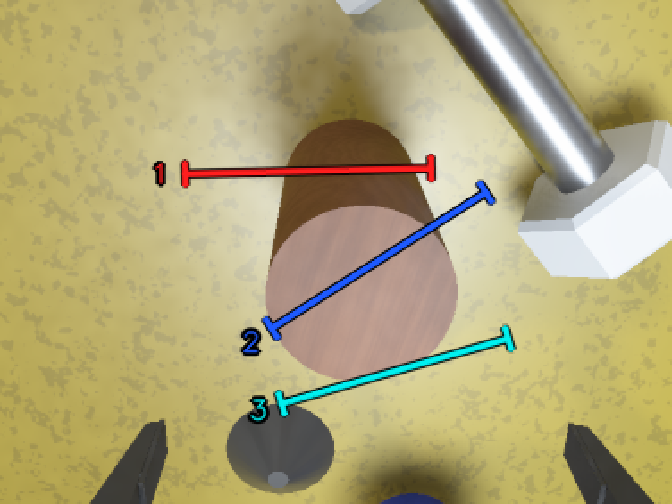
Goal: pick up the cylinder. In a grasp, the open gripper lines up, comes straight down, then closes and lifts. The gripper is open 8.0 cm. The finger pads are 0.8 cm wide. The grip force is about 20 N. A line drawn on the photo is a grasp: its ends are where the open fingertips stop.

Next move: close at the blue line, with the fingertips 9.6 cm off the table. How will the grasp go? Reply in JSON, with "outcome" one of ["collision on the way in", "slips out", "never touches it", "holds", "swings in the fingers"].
{"outcome": "holds"}
